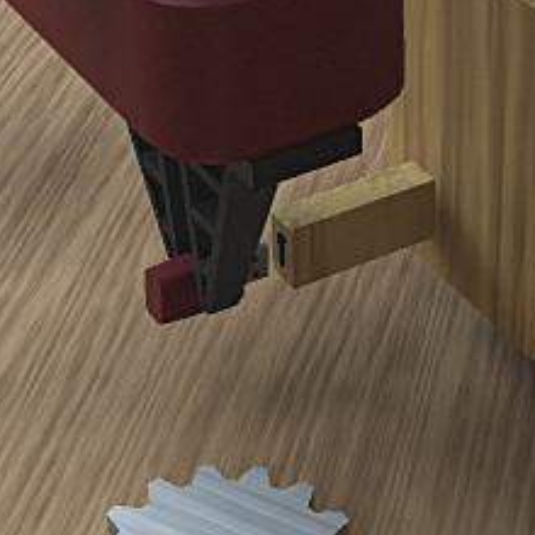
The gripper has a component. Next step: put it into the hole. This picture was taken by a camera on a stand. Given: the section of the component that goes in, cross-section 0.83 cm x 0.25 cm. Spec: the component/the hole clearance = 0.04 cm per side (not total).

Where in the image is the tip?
(266, 258)
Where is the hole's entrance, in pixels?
(282, 250)
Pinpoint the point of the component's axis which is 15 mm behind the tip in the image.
(201, 280)
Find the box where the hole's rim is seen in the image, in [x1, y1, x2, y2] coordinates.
[277, 231, 286, 269]
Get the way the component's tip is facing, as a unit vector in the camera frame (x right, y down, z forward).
[0.87, -0.22, 0.44]
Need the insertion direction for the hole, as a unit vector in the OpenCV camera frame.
[0.88, -0.26, 0.41]
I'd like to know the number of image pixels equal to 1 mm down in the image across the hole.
5.0
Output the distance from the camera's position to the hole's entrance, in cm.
34.4 cm
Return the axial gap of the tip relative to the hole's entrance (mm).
3
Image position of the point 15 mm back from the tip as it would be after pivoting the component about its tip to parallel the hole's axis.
(200, 282)
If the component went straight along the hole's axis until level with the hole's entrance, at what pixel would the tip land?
(277, 254)
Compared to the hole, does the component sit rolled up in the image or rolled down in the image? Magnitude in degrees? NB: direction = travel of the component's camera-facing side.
Can't tell exactly from this view: probably between 10° up and 17° down. I'd look again from closer, or from another side.
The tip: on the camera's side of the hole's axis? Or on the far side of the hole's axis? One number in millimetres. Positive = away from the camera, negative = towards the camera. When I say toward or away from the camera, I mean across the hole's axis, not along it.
3
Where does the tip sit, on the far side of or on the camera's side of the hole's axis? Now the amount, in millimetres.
3 mm to the far side
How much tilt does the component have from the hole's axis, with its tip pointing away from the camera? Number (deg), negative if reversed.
3
